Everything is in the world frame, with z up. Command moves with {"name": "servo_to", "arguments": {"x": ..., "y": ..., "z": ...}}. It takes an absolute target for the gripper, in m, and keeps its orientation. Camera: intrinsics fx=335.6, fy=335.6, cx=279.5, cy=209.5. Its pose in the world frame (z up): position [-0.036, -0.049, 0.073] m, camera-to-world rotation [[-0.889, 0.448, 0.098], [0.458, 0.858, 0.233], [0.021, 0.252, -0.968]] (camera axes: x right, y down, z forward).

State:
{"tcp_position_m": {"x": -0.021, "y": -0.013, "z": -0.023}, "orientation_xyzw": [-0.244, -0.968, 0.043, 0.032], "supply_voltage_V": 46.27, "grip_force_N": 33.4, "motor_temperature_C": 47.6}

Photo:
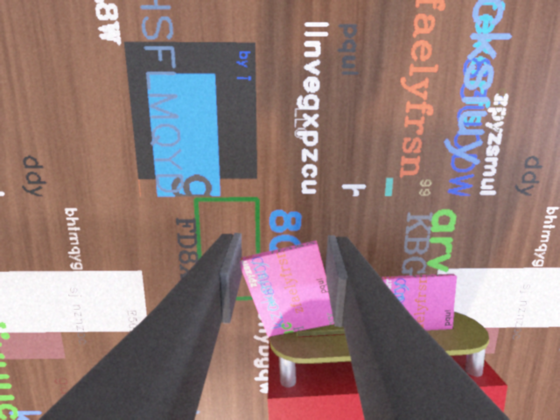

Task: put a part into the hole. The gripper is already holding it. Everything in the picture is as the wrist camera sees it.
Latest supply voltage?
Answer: 46.27 V
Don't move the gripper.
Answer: {"name": "servo_to", "arguments": {"x": -0.021, "y": -0.013, "z": -0.023}}
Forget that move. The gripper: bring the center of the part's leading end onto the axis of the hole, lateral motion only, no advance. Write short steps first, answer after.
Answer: Now at {"x": -0.021, "y": -0.013, "z": -0.023}
Move by {"x": -0.010, "y": 0.004, "z": 0.000}
x: -0.021 - 0.010 = -0.031
y: -0.013 + 0.004 = -0.009
z: -0.023 + 0.000 = -0.023
Answer: {"name": "servo_to", "arguments": {"x": -0.031, "y": -0.009, "z": -0.023}}
